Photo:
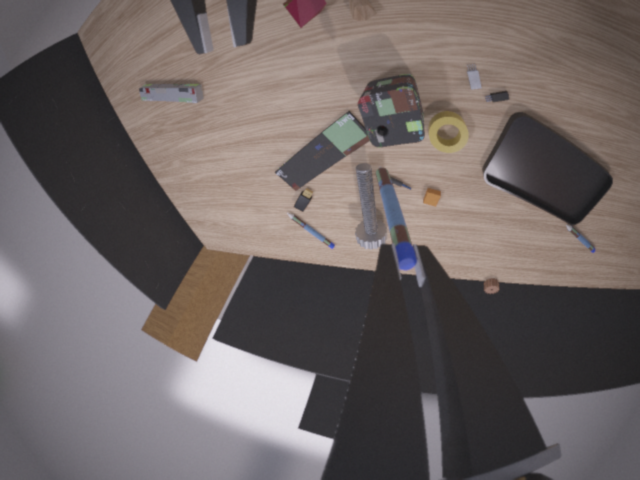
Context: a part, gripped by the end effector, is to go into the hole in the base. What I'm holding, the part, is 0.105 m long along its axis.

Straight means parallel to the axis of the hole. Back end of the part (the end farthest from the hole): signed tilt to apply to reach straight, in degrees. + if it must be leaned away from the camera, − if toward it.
12.1°

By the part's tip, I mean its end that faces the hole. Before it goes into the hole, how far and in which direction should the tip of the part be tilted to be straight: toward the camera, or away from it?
12.1° toward the camera

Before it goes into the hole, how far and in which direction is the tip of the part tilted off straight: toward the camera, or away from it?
12.1° away from the camera

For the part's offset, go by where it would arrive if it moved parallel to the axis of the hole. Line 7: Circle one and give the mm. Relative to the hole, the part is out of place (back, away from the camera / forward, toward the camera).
Back, away from the camera, 3.5 mm

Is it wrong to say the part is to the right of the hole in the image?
No

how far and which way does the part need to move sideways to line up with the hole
4.9 mm left

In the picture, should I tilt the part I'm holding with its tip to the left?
No
